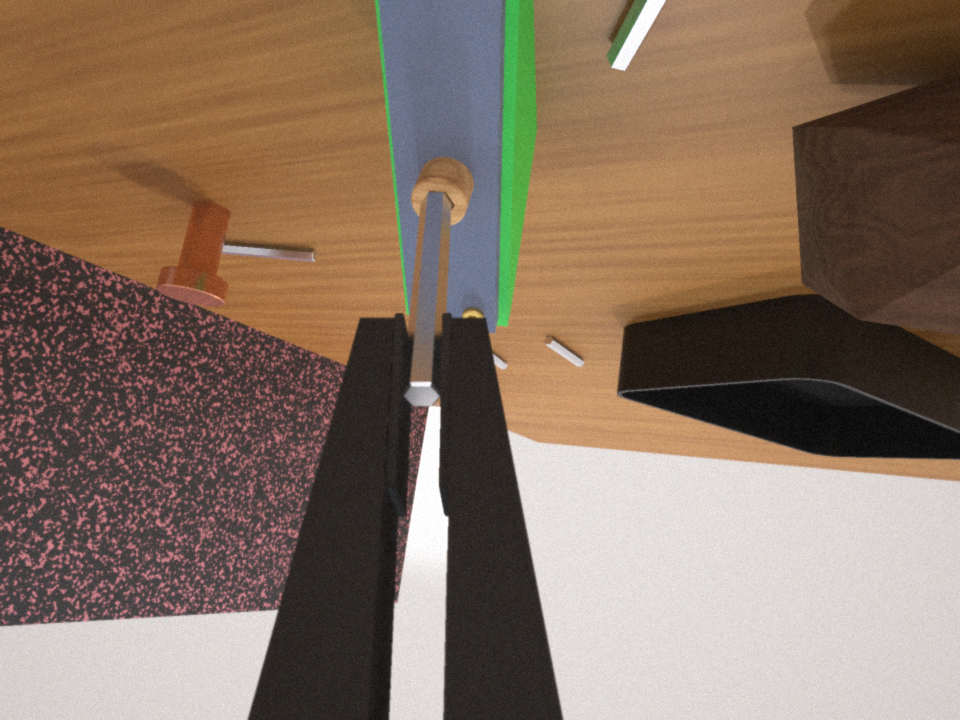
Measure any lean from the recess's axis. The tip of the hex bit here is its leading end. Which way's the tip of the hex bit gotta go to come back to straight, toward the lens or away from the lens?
Toward
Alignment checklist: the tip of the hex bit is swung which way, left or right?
left
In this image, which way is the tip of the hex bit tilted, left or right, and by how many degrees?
Left, 9 degrees
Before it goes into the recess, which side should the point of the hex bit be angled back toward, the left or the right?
It should be angled back toward the right.
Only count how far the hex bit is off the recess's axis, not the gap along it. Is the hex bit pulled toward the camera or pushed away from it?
pulled
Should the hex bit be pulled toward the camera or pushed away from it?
pushed
